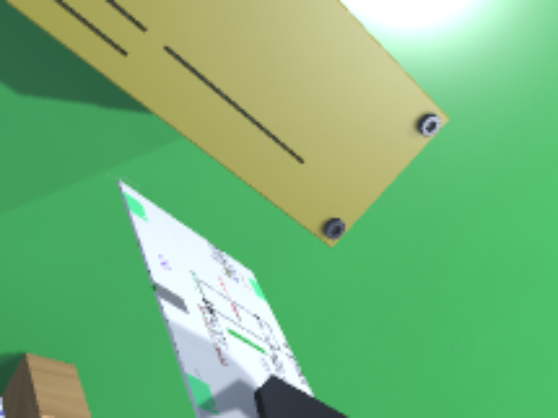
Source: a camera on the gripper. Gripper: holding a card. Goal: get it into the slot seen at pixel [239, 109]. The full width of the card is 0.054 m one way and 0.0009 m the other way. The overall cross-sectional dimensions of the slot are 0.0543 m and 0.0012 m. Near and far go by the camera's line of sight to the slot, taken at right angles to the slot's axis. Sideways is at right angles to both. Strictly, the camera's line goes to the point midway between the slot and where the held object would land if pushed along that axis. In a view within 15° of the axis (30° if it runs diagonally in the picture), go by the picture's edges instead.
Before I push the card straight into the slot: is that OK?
No. Swing the card's back end 6° to the right and 3° nearer to the camera, pivoting on its tip. Shift the card 30.7 mm to the right and 18.3 mm nearer to the camera. Then push it straight in.

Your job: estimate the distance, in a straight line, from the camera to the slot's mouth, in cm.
21.5 cm

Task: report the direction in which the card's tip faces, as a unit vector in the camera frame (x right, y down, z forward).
[-0.28, -0.63, 0.72]

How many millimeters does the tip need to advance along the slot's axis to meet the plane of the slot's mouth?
3.1 mm

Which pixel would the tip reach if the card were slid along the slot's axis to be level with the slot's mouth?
[186, 224]

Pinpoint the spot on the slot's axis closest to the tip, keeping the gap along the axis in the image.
[243, 113]
